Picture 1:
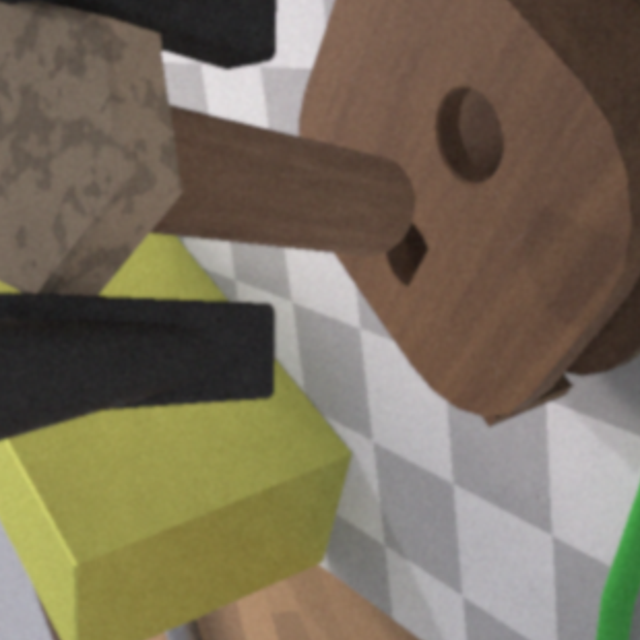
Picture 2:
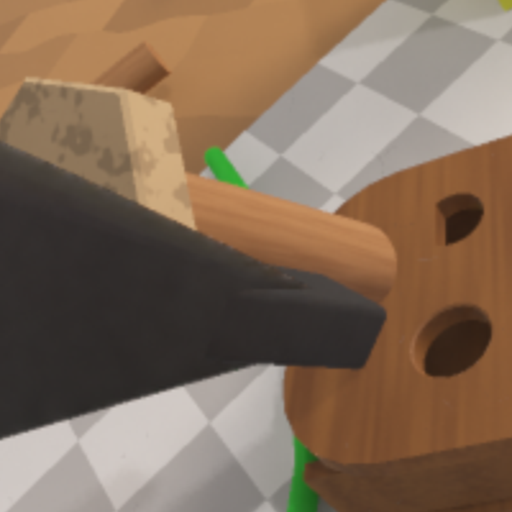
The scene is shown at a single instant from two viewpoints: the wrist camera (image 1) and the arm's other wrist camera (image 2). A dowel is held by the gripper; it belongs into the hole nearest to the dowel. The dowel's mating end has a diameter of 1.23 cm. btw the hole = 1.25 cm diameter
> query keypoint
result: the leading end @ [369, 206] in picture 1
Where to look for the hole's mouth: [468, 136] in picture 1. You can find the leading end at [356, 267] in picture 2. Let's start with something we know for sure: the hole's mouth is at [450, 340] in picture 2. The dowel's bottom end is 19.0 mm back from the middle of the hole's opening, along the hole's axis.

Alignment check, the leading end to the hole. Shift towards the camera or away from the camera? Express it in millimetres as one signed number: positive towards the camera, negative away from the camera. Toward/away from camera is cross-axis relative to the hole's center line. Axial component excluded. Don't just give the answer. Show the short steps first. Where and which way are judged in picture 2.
Picture 2: leading end at [356, 267], hole at [450, 340]
Picture 1: leading end at [369, 206], hole at [468, 136]
Let g be the gap along the axis, d the offset away from picture 2's camera, and s the offset to the right in picture 2
s ≈ -4.5 mm
In picture 2 it looks 15.3 mm out along the axis: 0.69 g + 0.72 d + 0.02 s = 15.3
In picture 1 it looks 4.7 mm across the axis (down is positive): 0.91 d - 0.41 s = 4.7
Solving: g = 19.0 mm, d = 3.1 mm
So: 3.1
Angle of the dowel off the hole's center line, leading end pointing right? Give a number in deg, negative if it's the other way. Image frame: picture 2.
18
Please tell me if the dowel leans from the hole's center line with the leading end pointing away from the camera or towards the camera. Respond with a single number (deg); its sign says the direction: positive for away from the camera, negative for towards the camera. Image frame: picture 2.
26
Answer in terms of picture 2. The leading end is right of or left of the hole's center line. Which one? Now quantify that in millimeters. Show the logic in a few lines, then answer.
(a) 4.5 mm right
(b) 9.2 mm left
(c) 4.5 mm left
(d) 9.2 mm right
Leading end at [356, 267], hole at [450, 340]
Gap along the axis ≈ 19.0 mm
Pushed straight in, it lands at [417, 345]
Its miss has a component of 30.3 px left
Scale that way ≈ 6.76 px/mm
Offset = 30.3 / 6.76 = 4.5 mm
So: c
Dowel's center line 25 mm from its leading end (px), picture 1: [248, 185]
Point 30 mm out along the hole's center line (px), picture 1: [273, 194]
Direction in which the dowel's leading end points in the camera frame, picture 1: [0.65, -0.04, 0.75]
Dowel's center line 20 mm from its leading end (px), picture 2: [274, 249]
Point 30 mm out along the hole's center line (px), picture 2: [352, 206]
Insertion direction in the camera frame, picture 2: [0.61, 0.49, 0.63]
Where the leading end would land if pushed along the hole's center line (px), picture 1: [490, 168]
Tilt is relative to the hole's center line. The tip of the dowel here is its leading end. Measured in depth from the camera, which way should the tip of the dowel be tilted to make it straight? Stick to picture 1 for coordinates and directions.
Toward the camera
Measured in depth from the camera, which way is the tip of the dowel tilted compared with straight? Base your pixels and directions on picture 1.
Away from the camera
